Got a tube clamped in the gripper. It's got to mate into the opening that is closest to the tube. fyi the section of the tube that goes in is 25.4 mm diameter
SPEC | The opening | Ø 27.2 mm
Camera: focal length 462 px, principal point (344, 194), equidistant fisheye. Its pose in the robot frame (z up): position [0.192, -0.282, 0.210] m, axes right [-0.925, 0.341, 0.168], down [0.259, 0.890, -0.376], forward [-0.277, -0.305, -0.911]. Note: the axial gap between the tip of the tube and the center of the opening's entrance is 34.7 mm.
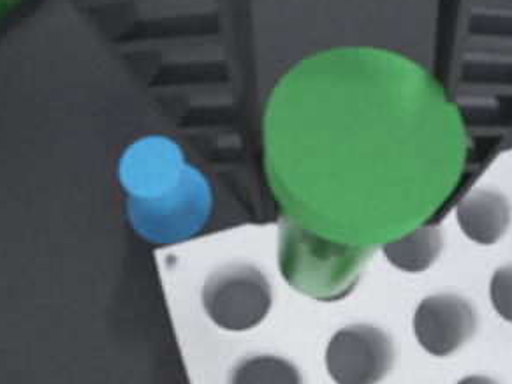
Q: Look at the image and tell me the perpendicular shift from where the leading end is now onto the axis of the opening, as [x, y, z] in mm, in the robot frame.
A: [-9.4, -2.4, 0.0]
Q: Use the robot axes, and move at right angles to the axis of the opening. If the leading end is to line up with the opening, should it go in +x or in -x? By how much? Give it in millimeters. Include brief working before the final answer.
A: Move right ≈ 8.0 mm, along [-0.94, 0.35, 0.00]
Move down in the image ≈ -5.5 mm, along [0.35, 0.94, 0.00]
x: 8.0 × -0.94 + -5.5 × 0.35 = -9.4 mm
Answer: 9.4 mm -x
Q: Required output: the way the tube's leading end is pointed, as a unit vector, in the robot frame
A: [-0.02, -0.01, -1.00]
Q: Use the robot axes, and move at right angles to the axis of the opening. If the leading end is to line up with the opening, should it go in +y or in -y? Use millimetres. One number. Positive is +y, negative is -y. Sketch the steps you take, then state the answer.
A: Move right ≈ 8.0 mm, along [-0.94, 0.35, 0.00]
Move down in the image ≈ -5.5 mm, along [0.35, 0.94, 0.00]
y: 8.0 × 0.35 + -5.5 × 0.94 = -2.4 mm
Answer: -2.4
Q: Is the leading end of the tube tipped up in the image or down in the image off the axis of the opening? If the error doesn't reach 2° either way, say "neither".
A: neither
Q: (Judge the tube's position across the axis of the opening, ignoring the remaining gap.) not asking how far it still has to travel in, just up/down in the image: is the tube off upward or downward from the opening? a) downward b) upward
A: a
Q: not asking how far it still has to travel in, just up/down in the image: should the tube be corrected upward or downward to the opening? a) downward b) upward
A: b
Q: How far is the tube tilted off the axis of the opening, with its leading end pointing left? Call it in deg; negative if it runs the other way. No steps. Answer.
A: -1
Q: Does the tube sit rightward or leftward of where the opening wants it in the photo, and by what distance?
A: Leftward, 8.0 mm
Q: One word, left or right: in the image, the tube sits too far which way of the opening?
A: left
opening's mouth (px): (328, 267)
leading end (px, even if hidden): (317, 257)
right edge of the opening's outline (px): (362, 268)
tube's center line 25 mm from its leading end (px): (326, 234)
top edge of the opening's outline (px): (328, 233)
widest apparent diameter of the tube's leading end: 74 px
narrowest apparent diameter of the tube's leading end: 71 px
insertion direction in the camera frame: [-0.17, 0.38, 0.91]
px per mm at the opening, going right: 2.6
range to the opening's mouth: 17.9 cm
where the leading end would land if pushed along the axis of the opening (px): (307, 280)
